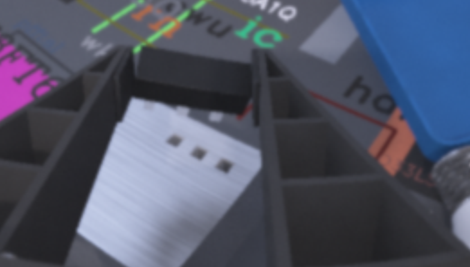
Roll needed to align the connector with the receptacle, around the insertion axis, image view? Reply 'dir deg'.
cw 32
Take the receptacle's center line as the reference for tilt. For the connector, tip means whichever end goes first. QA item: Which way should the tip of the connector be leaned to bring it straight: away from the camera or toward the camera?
The tip should be leaned 15° toward the camera.
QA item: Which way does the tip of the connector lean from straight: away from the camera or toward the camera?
The tip leans 15° away from the camera.
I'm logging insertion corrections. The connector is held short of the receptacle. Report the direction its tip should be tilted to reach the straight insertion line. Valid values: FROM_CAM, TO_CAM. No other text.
TO_CAM
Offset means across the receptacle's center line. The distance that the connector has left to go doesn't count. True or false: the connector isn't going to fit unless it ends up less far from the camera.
False
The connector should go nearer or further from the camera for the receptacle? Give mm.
Further, 3.9 mm.
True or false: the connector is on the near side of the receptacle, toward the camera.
True
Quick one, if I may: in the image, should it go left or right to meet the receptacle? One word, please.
right
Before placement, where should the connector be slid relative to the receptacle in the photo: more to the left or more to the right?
It should be slid more to the right.
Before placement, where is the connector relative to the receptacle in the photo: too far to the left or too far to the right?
It's too far to the left.
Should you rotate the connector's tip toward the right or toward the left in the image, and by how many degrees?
Toward the right, 11°
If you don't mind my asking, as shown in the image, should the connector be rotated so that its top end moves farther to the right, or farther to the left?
Its top end should move 11° farther to the left.
